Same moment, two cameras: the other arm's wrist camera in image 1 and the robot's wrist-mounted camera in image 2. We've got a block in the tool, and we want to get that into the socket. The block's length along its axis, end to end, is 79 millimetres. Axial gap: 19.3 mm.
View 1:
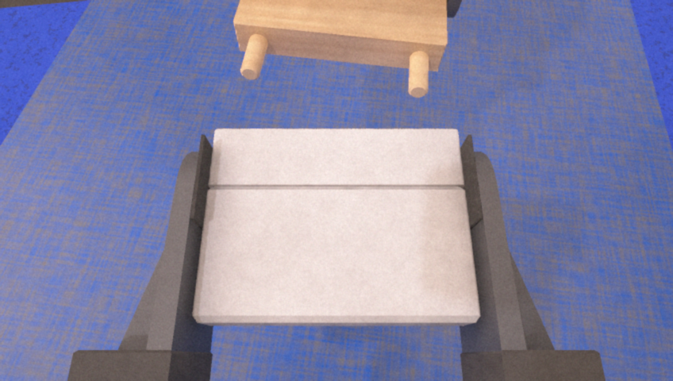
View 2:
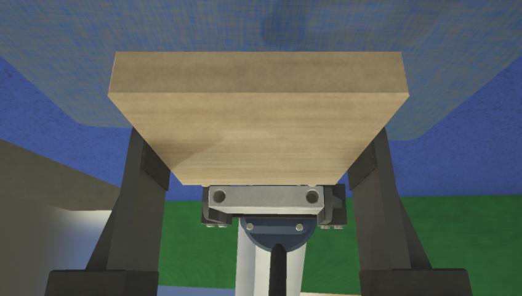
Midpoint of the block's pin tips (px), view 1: (333, 83)
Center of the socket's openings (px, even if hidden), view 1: (336, 139)
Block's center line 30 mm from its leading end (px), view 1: (344, 8)
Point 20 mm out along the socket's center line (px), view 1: (336, 71)
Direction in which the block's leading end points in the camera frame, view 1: [-0.11, 0.88, -0.46]
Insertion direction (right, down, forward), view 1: [0.00, 0.93, -0.36]
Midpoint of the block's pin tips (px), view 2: (259, 181)
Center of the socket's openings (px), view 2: (265, 196)
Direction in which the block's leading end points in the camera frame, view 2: [-0.01, 0.36, 0.93]
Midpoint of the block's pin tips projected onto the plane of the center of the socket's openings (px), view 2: (263, 188)
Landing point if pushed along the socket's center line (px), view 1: (333, 147)

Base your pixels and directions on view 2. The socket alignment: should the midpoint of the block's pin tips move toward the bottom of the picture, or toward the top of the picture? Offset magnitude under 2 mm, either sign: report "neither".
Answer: Down

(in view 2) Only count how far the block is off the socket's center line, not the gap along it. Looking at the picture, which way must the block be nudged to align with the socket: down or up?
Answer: Down

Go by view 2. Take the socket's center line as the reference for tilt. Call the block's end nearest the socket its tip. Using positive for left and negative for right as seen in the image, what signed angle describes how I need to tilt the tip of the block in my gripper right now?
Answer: -6°

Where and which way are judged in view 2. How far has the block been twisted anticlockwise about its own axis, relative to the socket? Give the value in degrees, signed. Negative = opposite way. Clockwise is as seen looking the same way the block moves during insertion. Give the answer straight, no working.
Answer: 1

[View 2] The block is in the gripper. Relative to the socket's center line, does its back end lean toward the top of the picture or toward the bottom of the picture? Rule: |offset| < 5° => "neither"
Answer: Up
